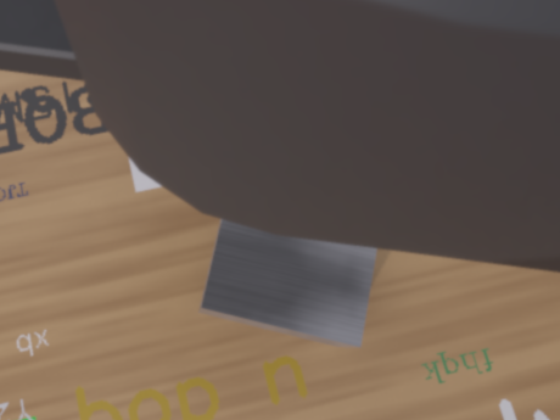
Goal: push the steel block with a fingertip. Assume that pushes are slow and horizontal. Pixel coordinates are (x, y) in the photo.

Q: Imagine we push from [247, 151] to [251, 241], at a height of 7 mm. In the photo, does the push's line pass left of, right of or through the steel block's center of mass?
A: Left of it

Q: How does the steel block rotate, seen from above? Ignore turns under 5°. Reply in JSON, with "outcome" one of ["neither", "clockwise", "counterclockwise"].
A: {"outcome": "counterclockwise"}
